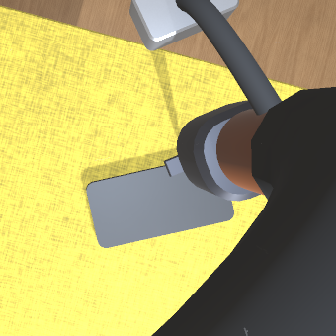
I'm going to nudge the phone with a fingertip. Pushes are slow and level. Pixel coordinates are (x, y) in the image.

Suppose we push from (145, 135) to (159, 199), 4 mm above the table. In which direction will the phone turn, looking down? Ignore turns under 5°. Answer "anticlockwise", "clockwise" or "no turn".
no turn
